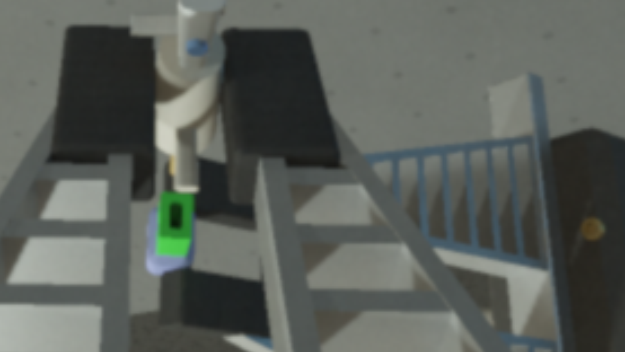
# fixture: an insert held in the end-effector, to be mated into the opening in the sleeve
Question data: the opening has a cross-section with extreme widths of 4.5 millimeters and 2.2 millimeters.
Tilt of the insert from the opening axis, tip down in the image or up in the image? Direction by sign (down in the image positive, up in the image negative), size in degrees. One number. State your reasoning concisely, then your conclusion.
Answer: Tip at (177, 162)
30 mm back along its center line: (192, 45)
If it were straight, that would be at (193, 71)
The difference has a component of 26.6 px up in the image
At about 8.97 px/mm, that's 26.6 / 8.97 = 3.0 mm
Its rear end leans asin(3.0 / 30) = 6° that way, so its tip points down in the image
So: 6

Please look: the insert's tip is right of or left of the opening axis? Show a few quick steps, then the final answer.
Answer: Tip at (177, 162), opening at (176, 215)
Gap along the axis ≈ 27.5 mm
Pushed straight in, it lands at (168, 214)
Its miss has a component of 8.1 px left
Scale that way ≈ 6.23 px/mm
Offset = 8.1 / 6.23 = 1.3 mm
So: left
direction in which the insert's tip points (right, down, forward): [0.00, 0.45, 0.89]
